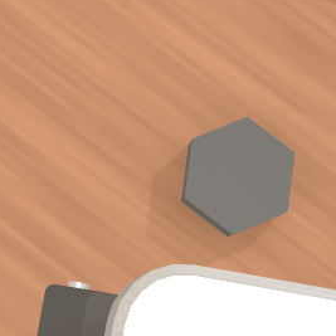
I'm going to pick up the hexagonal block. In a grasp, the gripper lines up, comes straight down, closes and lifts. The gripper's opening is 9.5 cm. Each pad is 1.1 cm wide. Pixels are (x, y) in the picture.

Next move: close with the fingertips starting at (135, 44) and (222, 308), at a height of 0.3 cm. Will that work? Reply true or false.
false
